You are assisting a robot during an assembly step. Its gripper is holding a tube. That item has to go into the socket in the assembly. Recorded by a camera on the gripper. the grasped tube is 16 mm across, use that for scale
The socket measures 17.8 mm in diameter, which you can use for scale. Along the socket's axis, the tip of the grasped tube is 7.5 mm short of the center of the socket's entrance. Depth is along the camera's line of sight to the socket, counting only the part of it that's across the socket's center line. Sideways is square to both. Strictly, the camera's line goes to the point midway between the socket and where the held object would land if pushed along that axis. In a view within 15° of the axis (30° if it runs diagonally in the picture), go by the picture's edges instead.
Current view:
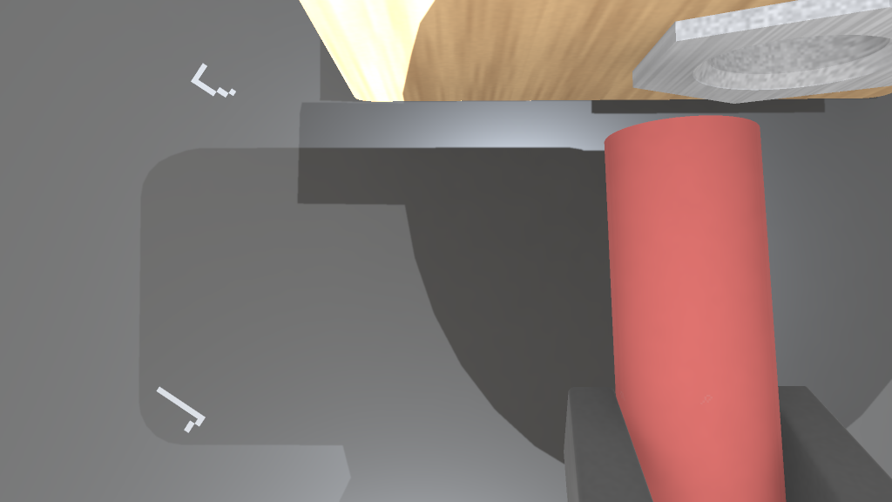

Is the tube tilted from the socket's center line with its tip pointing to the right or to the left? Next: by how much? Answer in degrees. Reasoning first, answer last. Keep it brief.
Tip at (679, 137)
30 mm back along its center line: (696, 421)
If it were straight, that would be at (683, 418)
The difference has a component of 13.7 px to the right
At about 10.05 px/mm, that's 13.7 / 10.05 = 1.4 mm
Its back end leans asin(1.4 / 30) = 3° that way, so its tip points to the left
=> 3° left

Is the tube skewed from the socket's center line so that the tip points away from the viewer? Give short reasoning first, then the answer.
Tip at (679, 137)
30 mm back along its center line: (696, 421)
If it were straight, that would be at (683, 418)
The difference has a component of 3.7 px toward the viewer
At about 1.81 px/mm, that's 3.7 / 1.81 = 2.0 mm
Its back end leans asin(2.0 / 30) = 4° that way, so its tip points away from the viewer
=> Yes
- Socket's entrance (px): (794, 65)
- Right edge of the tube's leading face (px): (759, 128)
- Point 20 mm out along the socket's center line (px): (798, 252)
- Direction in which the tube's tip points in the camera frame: [-0.02, -0.99, 0.11]
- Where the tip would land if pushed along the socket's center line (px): (678, 67)
